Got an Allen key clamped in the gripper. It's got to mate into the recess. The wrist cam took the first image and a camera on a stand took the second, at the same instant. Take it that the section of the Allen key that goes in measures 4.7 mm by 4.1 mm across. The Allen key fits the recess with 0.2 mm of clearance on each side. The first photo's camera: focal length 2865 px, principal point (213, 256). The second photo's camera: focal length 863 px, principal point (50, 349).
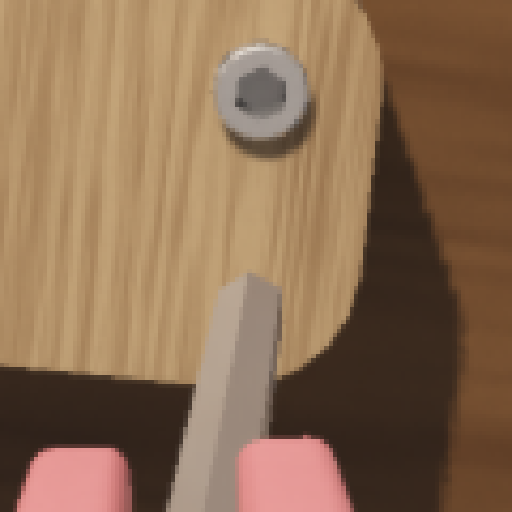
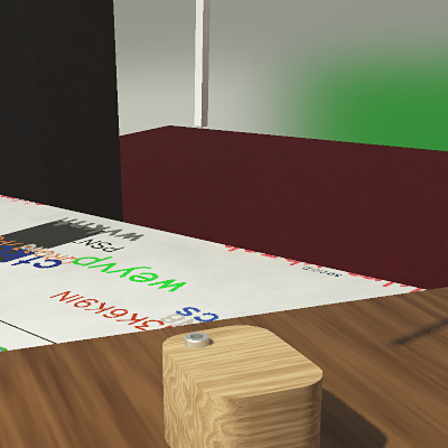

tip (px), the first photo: (250, 305)
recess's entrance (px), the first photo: (261, 94)
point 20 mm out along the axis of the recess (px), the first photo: (266, 136)
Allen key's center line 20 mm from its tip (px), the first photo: (235, 389)
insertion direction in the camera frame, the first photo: [-0.01, -0.23, 0.97]
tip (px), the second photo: (201, 125)
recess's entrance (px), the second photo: (196, 336)
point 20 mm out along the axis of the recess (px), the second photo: (196, 281)
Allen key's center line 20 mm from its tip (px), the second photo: (202, 59)
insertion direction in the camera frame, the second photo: [0.08, 0.92, 0.38]
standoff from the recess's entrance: 72 mm
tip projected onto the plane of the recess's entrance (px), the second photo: (202, 337)
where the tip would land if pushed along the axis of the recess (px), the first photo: (234, 107)

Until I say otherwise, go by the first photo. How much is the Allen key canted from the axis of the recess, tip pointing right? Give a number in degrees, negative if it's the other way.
4

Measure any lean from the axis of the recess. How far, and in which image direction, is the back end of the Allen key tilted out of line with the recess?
4° to the left

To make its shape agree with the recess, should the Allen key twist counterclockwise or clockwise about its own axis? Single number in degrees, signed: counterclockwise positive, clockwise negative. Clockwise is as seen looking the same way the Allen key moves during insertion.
-8

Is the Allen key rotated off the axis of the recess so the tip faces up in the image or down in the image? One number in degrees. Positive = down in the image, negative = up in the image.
0

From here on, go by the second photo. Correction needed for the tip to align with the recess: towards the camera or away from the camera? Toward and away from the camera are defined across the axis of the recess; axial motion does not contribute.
away
